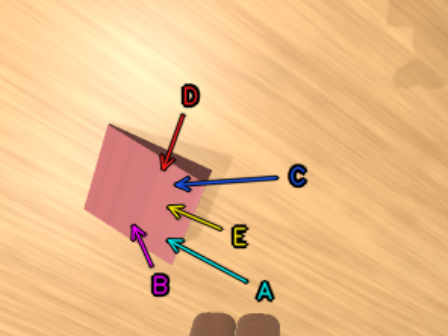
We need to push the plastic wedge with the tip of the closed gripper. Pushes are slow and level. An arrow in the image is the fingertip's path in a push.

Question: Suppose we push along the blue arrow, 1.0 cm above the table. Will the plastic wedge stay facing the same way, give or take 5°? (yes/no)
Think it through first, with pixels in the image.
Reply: The push goes from [276, 177] to [176, 184].
In the image, it goes mostly left.
The center of mass is at [157, 199].
The push's line passes above the center of mass.
Pushing left, above the center of mass, turns it counterclockwise.
Answer: no
